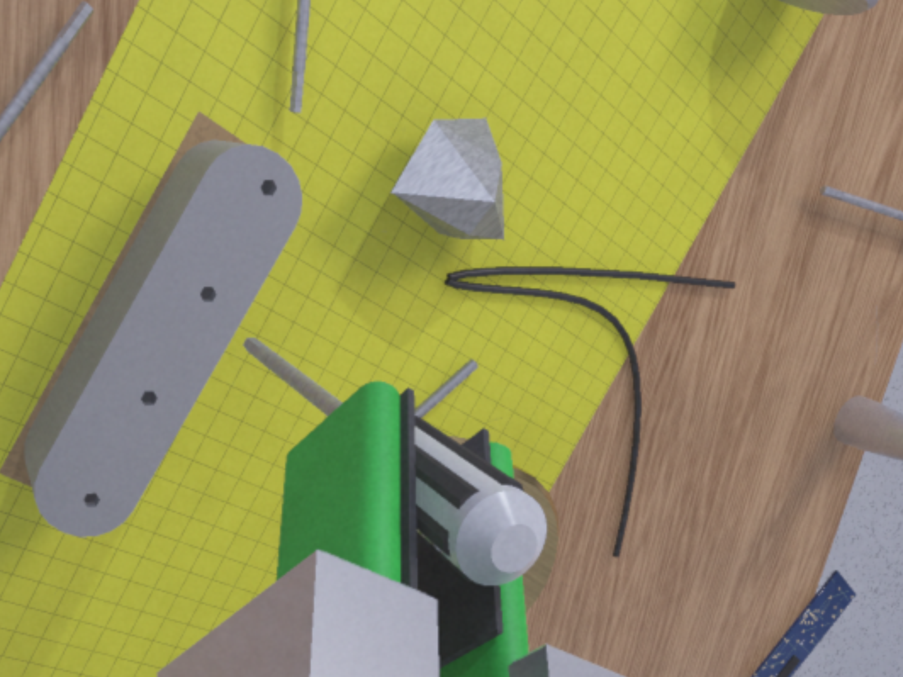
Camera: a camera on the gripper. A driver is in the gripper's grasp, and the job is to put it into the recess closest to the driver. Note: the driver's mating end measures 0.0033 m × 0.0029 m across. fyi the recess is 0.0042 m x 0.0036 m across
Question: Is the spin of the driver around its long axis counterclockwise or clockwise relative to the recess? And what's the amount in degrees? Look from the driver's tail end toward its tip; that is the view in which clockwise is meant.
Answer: Hard to tell from this view: somewhere between 5 deg clockwise and 24 deg counterclockwise. A closer look or another angle would help.
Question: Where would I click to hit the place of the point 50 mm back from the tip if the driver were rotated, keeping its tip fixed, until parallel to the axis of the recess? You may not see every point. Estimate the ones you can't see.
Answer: (329, 404)
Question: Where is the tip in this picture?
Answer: (250, 344)
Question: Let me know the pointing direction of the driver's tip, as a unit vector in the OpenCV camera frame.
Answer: [-0.39, -0.33, 0.86]
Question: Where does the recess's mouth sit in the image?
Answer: (208, 294)
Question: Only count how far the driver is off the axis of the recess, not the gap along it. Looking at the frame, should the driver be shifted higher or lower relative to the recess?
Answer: Higher
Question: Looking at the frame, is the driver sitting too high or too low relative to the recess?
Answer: Too low
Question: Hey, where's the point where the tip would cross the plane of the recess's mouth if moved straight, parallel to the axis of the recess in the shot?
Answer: (209, 312)
